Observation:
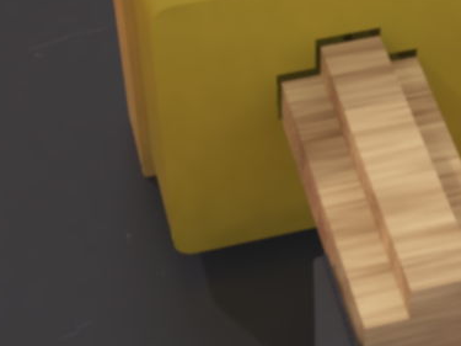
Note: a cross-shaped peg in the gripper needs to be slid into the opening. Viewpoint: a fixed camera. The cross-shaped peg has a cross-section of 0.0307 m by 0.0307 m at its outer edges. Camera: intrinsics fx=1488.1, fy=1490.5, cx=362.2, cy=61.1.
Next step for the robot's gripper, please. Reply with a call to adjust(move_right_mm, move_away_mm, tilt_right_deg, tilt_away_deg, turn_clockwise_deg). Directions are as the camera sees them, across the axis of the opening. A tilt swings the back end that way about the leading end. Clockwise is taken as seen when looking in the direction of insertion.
adjust(0.0, 0.0, 0, 0, 0)
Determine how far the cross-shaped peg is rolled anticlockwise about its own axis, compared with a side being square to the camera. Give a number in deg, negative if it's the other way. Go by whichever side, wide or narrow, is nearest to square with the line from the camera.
-15
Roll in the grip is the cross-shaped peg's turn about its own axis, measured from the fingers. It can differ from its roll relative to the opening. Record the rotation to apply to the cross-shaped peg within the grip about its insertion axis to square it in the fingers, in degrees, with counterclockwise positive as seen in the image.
+10°
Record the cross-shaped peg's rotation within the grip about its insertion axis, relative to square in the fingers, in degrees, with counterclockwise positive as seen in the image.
-10°
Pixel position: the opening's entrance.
(347, 84)
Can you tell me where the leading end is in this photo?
(349, 90)
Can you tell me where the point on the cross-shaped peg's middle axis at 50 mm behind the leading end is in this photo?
(416, 266)
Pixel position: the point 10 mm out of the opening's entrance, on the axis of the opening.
(359, 116)
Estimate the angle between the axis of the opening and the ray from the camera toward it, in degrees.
49°
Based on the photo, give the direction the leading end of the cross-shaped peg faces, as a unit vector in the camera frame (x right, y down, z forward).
[-0.27, -0.70, 0.66]
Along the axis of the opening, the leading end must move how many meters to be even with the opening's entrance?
0.0018 m
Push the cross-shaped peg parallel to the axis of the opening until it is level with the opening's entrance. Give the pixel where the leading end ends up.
(347, 84)
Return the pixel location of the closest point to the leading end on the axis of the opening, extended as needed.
(349, 90)
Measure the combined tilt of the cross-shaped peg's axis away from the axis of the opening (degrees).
0°
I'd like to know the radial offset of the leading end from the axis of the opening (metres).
0.0000 m
